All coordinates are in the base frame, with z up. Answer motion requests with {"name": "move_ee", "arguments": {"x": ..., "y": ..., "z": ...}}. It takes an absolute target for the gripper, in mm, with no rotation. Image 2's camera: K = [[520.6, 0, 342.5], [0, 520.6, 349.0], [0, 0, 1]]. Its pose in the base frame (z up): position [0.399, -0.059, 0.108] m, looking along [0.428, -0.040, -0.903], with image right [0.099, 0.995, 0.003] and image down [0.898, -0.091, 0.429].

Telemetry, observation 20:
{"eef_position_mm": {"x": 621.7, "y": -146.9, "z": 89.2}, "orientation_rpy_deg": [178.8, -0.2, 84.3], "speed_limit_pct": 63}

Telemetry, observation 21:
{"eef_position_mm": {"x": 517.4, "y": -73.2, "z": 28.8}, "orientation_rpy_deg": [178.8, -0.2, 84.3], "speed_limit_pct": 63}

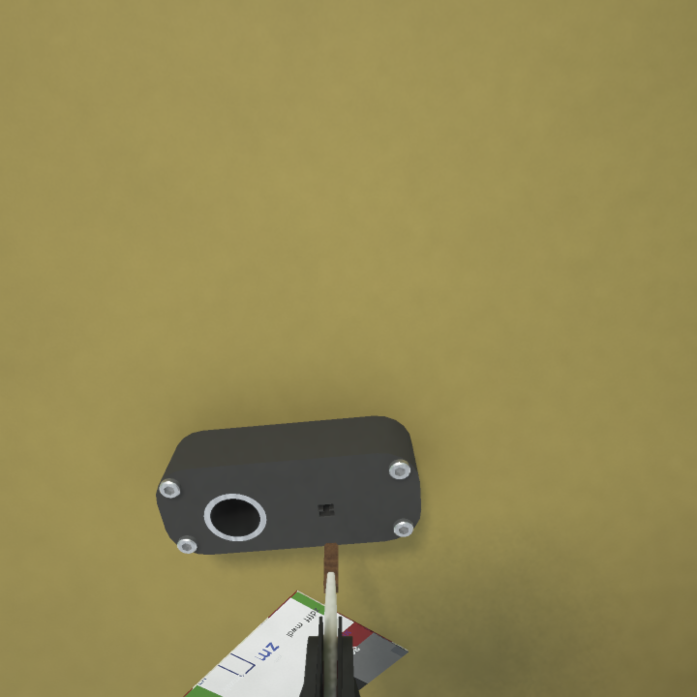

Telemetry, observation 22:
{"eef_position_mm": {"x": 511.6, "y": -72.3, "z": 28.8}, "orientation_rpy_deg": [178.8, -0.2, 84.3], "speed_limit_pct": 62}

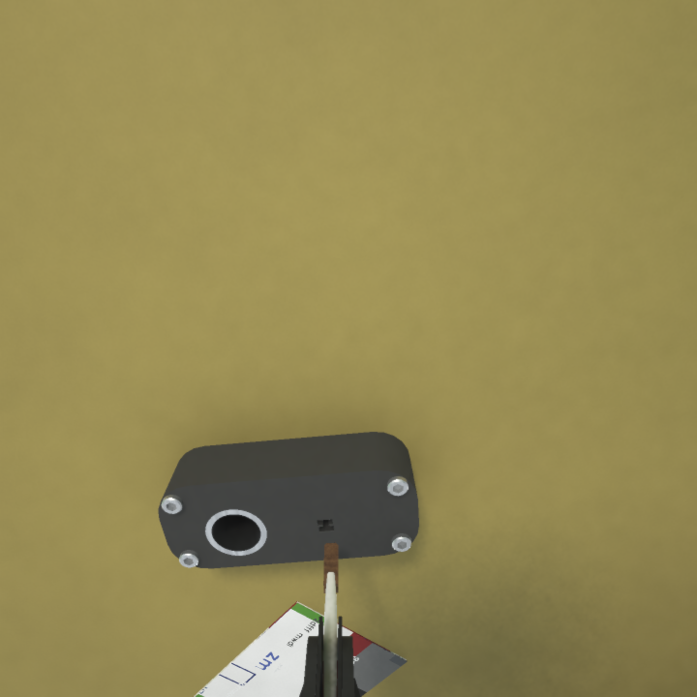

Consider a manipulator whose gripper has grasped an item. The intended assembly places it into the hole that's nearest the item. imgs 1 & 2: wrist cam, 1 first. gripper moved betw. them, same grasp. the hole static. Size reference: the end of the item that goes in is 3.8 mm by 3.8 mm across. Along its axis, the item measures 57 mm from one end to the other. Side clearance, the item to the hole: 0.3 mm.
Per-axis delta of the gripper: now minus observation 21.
{"x": -5.8, "y": 0.9, "z": 0.0}
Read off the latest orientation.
[178.8, -0.2, 84.3]
